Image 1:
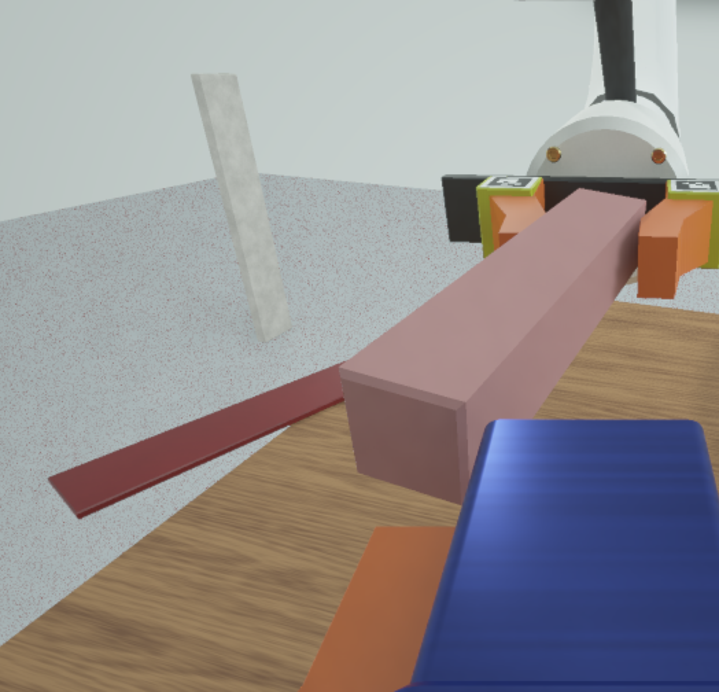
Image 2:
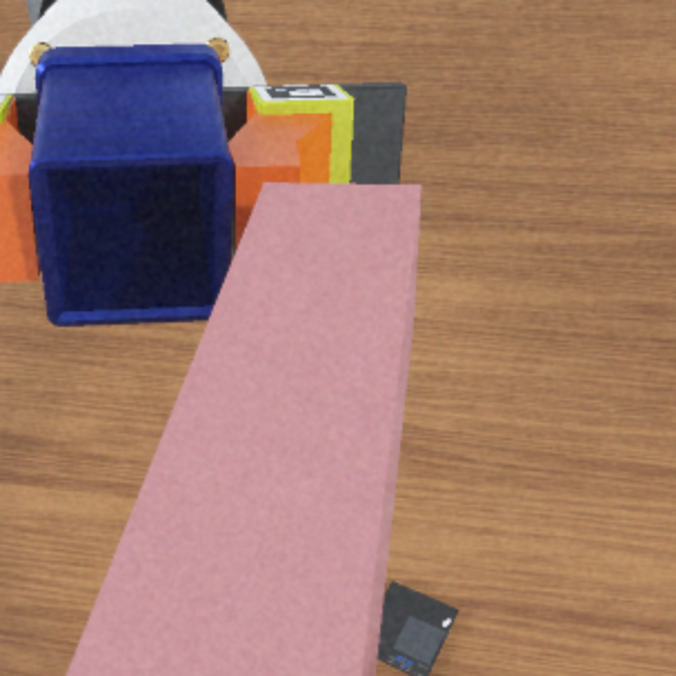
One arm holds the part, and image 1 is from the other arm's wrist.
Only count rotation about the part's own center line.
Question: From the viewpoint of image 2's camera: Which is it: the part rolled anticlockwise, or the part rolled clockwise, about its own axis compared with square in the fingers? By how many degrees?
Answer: Anticlockwise, 5°
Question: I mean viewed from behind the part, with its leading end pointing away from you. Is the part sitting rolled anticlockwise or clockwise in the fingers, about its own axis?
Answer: Anticlockwise
